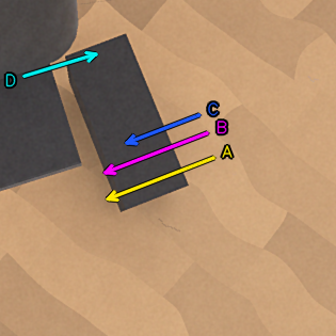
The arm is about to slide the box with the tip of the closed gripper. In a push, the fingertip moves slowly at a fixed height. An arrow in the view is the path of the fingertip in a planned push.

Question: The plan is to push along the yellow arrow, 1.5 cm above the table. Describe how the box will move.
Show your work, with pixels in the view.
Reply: The push goes from (213, 157) to (107, 199).
In the view, it goes mostly left.
The center of mass is at (123, 128).
The push's line passes below the center of mass.
Pushing left, below the center of mass, turns it clockwise.
Answer: It slides, and turns clockwise by about 45° (seen from above).
